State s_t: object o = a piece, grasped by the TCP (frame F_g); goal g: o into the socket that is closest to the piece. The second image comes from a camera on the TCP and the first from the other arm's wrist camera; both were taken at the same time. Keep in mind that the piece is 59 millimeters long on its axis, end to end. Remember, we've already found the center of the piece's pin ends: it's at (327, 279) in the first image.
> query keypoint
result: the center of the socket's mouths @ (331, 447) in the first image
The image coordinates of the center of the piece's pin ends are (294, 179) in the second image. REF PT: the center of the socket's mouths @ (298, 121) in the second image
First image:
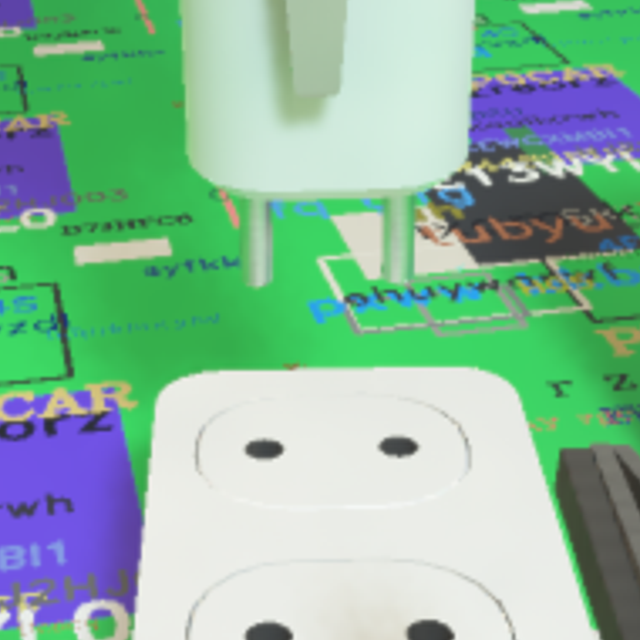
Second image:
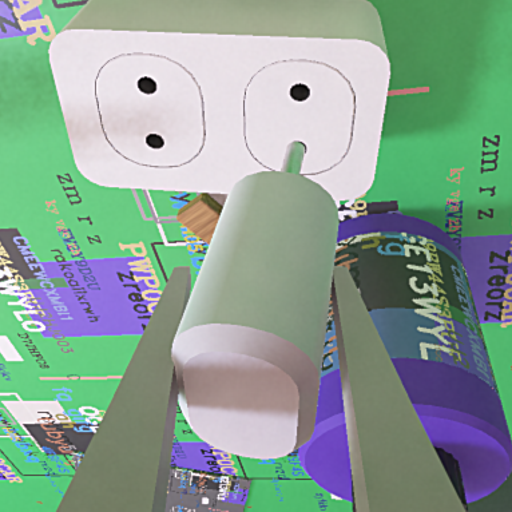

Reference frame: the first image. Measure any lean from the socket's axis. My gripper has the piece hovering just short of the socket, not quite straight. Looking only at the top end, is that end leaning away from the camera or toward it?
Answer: Toward the camera.
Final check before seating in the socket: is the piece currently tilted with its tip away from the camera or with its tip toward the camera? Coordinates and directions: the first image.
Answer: It is tilted with its tip 6.0° away from the camera.
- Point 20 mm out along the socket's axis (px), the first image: (330, 322)
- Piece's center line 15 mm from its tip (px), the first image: (326, 181)
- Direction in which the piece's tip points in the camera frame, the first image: [0.05, 0.87, 0.50]
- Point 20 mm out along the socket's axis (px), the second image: (295, 164)
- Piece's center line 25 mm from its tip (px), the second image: (277, 254)
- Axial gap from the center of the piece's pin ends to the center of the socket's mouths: 26.5 mm
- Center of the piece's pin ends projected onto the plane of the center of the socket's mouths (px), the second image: (298, 120)
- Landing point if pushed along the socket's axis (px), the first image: (328, 447)
